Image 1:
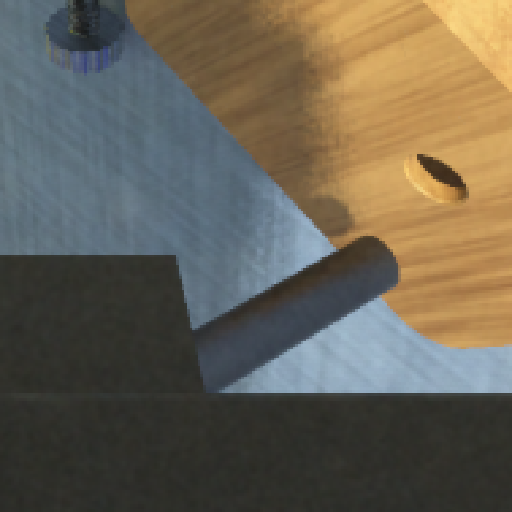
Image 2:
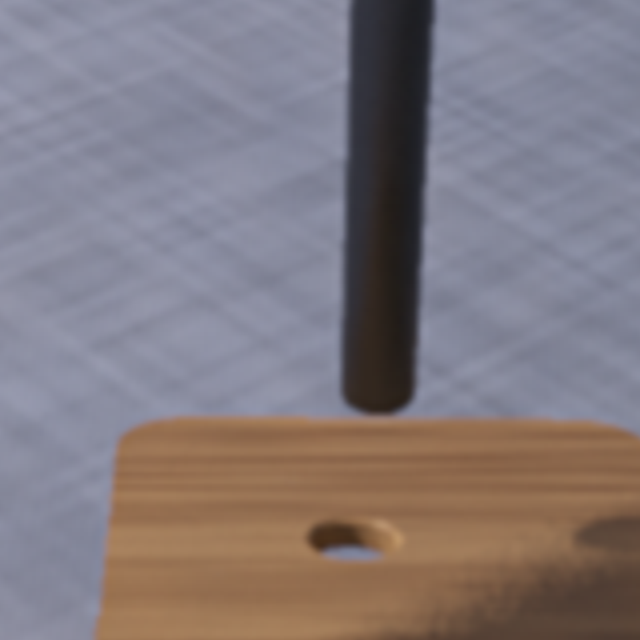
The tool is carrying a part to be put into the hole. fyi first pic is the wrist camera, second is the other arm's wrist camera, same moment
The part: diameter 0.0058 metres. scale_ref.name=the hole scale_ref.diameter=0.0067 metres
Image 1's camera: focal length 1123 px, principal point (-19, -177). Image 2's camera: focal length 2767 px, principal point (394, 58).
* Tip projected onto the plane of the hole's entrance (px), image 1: (428, 184)
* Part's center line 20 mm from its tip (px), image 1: (242, 339)
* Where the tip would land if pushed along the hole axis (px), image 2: (373, 537)

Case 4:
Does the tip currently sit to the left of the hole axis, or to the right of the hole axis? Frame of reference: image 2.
Right

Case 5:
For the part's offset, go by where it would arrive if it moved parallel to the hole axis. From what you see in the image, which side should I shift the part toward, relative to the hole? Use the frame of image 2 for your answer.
The left
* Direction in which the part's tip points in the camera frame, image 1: [0.85, -0.20, 0.48]
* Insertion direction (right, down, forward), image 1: [0.66, -0.52, 0.55]
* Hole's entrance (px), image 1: (435, 180)
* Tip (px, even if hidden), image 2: (377, 393)
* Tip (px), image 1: (380, 260)
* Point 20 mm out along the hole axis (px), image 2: (361, 288)
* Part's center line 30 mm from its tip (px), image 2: (389, 74)
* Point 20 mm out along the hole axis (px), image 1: (350, 316)
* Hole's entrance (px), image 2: (353, 538)

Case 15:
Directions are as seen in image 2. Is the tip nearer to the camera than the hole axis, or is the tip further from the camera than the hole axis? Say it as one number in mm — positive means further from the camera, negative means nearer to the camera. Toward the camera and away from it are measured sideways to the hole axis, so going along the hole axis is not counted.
0.3

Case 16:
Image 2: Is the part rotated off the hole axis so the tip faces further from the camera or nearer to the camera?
Further

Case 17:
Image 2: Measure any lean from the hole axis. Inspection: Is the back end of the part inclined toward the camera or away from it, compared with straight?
The back end is inclined 22° toward the camera.
